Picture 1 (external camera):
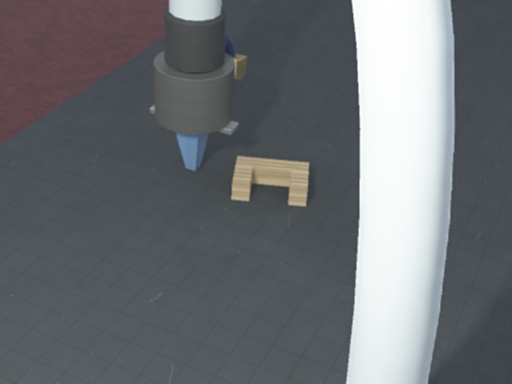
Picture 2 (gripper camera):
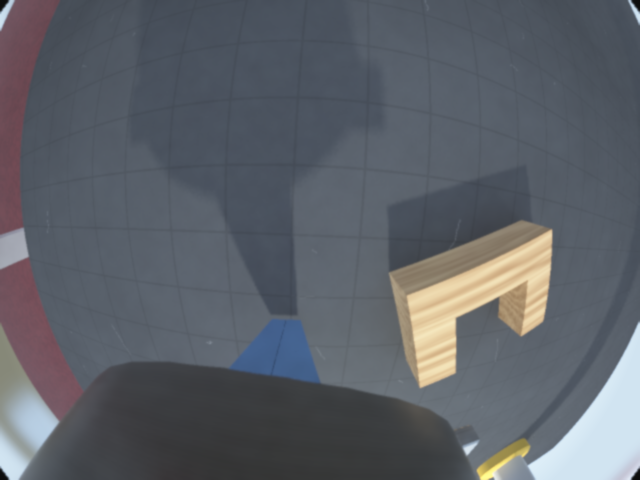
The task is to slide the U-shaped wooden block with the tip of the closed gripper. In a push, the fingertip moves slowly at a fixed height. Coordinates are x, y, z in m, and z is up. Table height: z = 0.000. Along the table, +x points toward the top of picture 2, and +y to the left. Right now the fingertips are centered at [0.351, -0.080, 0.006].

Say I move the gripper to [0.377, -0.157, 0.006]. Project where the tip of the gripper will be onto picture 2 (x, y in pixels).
[462, 267]

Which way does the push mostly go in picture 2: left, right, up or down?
right

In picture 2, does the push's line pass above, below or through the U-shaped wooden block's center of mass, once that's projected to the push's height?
Above it

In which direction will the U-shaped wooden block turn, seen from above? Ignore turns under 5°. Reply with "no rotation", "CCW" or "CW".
CW

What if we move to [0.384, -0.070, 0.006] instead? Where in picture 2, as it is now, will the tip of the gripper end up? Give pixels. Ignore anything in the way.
[258, 256]

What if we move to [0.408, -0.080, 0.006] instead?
[280, 193]

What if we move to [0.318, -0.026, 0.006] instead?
[193, 371]

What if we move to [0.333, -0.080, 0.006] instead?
[289, 358]

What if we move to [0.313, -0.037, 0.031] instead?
[200, 415]
